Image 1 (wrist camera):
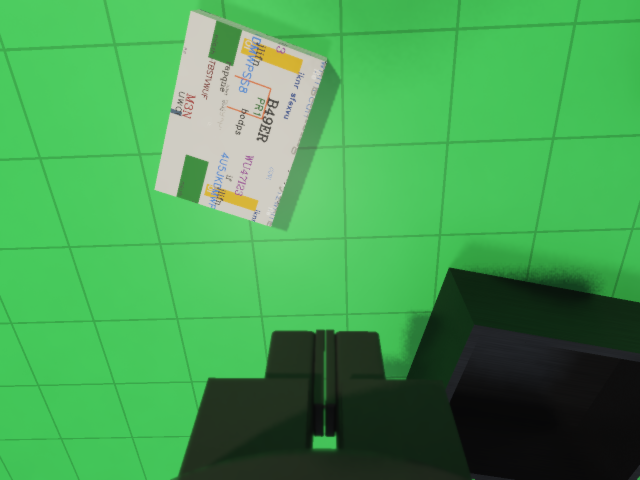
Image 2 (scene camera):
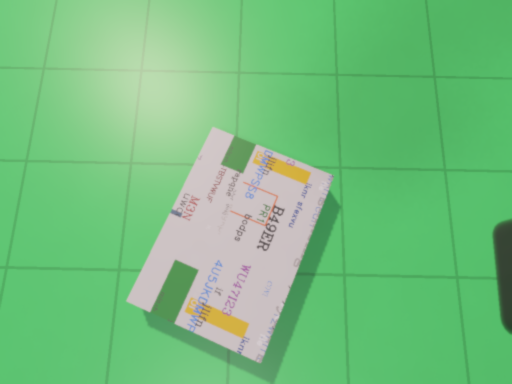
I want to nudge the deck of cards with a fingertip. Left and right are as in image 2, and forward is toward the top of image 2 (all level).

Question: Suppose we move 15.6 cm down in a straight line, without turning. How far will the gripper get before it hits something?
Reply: About 14.7 cm
